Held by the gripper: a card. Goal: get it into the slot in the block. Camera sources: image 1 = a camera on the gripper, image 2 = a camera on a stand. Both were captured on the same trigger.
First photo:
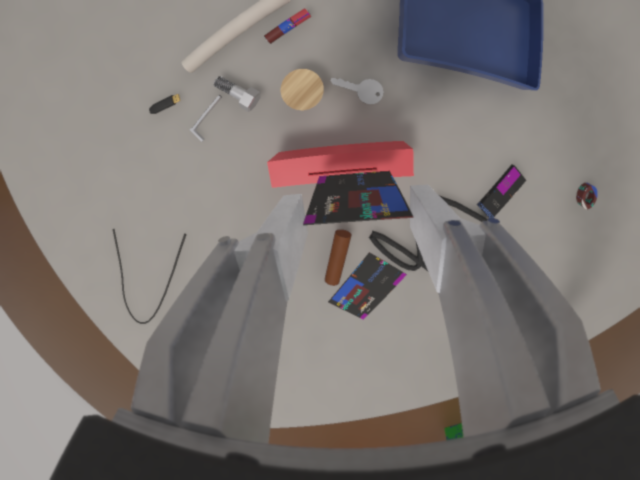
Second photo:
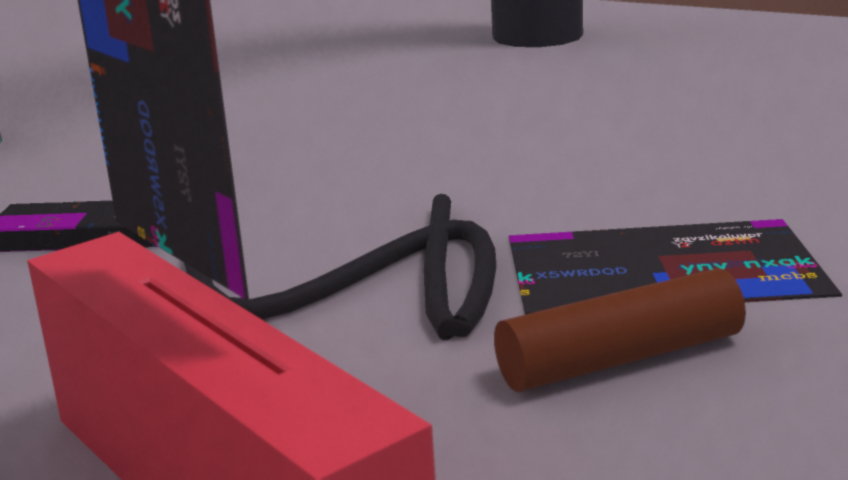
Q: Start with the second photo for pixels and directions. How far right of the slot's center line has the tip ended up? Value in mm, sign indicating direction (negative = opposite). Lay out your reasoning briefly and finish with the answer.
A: Tip at [177, 257], slot at [208, 321]
Gap along the axis ≈ 11.0 mm
Pushed straight in, it lands at [184, 307]
Its miss has a component of 21.1 px left
Scale that way ≈ 5.11 px/mm
Offset = 21.1 / 5.11 = 4.1 mm
So: -4.1

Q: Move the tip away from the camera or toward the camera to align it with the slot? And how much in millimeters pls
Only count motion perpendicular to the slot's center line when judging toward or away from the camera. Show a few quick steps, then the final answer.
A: The second photo: tip at [177, 257], slot at [208, 321]
The first photo: tip at [354, 173], slot at [342, 171]
Let g be the gap along the axis, d the offset away from the second photo's camera, and s the offset to the right in the second photo
s ≈ -4.1 mm
In the second photo it looks 13.5 mm out along the axis: 0.9 g + 0.44 d = 13.5
In the first photo it looks 9.1 mm across the axis (right is positive): 0.96 d - 0.27 s = 9.1
Solving: g = 10.9 mm, d = 8.3 mm
So: 8.3 mm toward
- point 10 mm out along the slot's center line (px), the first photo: [342, 174]
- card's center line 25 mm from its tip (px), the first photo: [355, 183]
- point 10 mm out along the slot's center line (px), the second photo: [201, 275]
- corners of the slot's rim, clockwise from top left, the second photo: [143, 282], [150, 279], [284, 367], [276, 370]
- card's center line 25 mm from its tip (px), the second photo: [158, 137]
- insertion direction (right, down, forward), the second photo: [0.06, 0.92, 0.39]
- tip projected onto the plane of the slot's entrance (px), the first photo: [354, 169]

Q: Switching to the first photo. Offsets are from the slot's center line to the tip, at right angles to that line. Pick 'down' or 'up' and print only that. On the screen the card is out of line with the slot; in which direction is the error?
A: up

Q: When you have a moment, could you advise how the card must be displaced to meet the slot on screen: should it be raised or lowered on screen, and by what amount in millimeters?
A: Lowered, 1.4 mm
